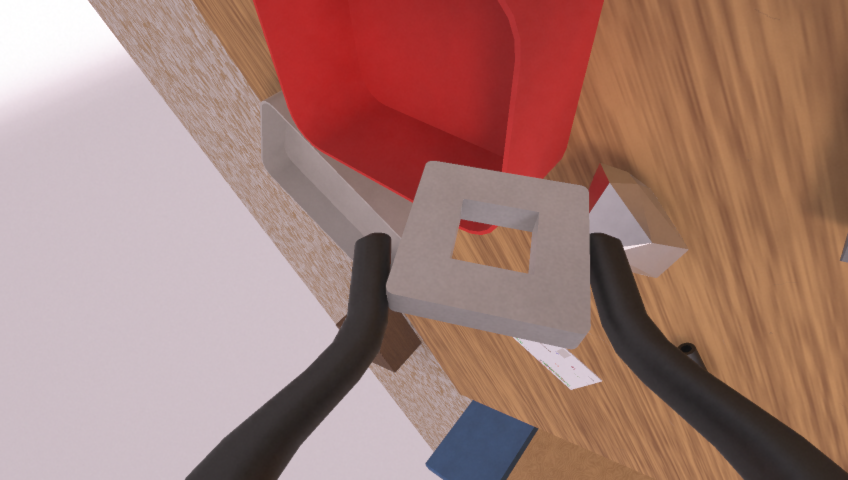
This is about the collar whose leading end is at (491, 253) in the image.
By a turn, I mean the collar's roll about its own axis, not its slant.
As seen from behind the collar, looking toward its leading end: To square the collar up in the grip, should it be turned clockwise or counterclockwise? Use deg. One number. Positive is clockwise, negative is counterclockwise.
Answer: -13
